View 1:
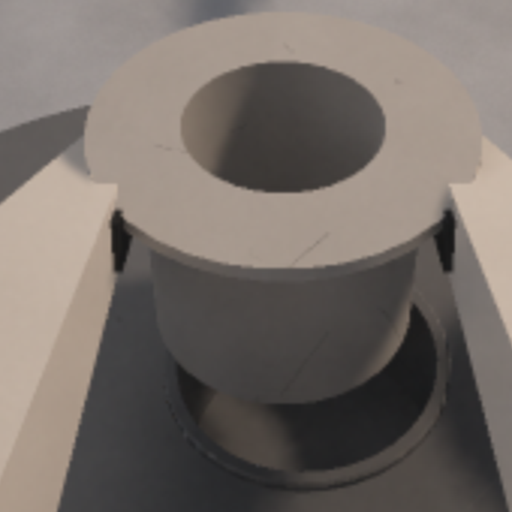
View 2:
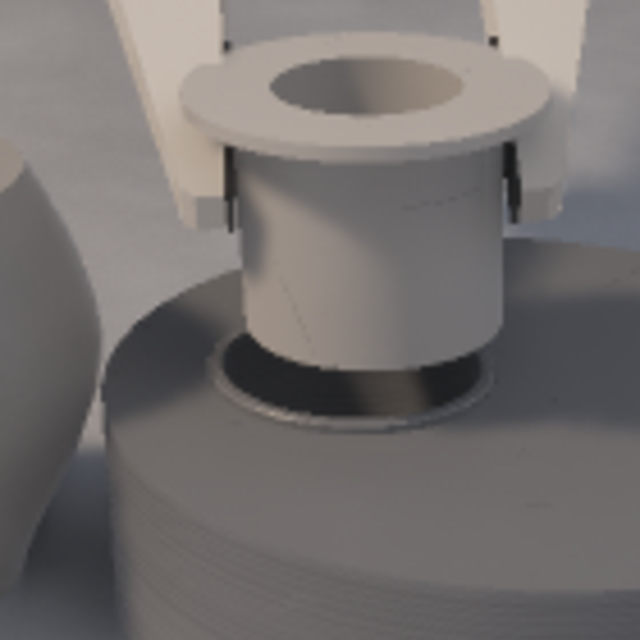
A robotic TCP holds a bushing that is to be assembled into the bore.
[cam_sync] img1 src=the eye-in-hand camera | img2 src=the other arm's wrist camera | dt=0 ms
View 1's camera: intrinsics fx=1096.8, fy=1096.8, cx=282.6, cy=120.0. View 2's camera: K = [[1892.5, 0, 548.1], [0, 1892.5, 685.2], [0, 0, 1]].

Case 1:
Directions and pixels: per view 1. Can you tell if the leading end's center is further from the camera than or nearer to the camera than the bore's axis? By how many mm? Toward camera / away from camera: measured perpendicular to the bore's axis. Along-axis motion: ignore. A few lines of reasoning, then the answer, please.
View 1: leading end at (283, 298), bore at (306, 355)
View 2: leading end at (375, 316), bore at (352, 362)
Let g be the gap along the axis, d the offset away from view 1's camera, and s the offset to the right in view 1
s ≈ -2.9 mm
In view 1 it looks 8.3 mm out along the axis: 0.61 g + 0.79 d + 0.01 s = 8.3
In view 2 it looks 6.6 mm out along the axis: 0.91 g - 0.4 d - 0.03 s = 6.6
Solving: g = 8.8 mm, d = 3.7 mm
Final answer: further, 3.7 mm

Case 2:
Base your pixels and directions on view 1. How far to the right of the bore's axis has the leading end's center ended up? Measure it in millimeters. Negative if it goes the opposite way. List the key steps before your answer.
Leading end at (283, 298), bore at (306, 355)
Gap along the axis ≈ 8.8 mm
Pushed straight in, it lands at (285, 336)
Its miss has a component of 19.3 px to the left
Scale that way ≈ 6.72 px/mm
Offset = 19.3 / 6.72 = 2.9 mm
Final answer: -2.9

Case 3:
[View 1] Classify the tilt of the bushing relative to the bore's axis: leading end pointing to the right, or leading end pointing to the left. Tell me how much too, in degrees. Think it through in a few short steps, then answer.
Leading end at (283, 298)
30 mm back along its center line: (283, 141)
If it were straight, that would be at (272, 144)
The difference has a component of 11.1 px to the right
At about 7.86 px/mm, that's 11.1 / 7.86 = 1.4 mm
Its back end leans asin(1.4 / 30) = 3° that way, so its leading end points to the left
Final answer: left, 3°

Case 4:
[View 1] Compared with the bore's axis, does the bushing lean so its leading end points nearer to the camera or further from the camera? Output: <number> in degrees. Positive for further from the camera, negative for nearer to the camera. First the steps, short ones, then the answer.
If it were straight, the bushing would be seen about 40° from end-on
It's seen about 41° from end-on
Its back end leans 41 - 40 = 1° further from the camera, so its leading end points nearer to the camera
Final answer: -1
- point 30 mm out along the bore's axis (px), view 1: (298, 212)
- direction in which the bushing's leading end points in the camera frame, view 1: [0.00, 0.77, 0.64]
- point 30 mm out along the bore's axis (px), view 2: (354, 161)
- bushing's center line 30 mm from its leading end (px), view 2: (367, 108)
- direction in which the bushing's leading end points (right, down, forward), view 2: [-0.02, 0.82, 0.57]
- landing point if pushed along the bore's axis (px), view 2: (374, 372)
